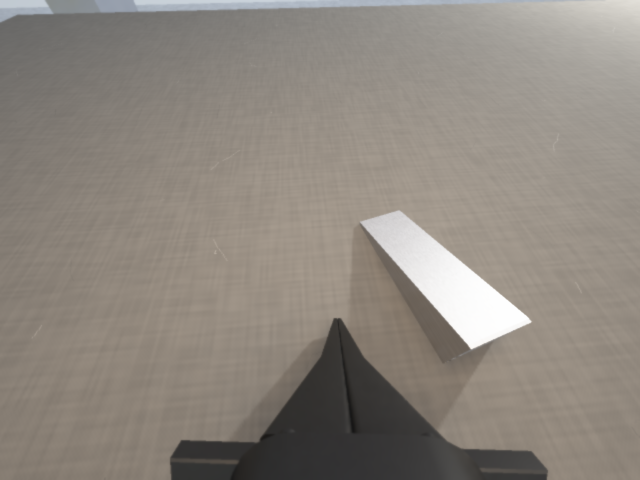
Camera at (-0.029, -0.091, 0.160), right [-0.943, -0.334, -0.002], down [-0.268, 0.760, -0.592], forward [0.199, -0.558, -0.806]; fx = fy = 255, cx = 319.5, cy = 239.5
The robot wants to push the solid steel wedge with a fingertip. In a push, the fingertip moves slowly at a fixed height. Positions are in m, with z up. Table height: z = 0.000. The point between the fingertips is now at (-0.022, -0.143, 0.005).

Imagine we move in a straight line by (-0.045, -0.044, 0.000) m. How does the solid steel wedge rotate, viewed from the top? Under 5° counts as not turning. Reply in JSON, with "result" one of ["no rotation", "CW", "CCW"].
{"result": "CW"}
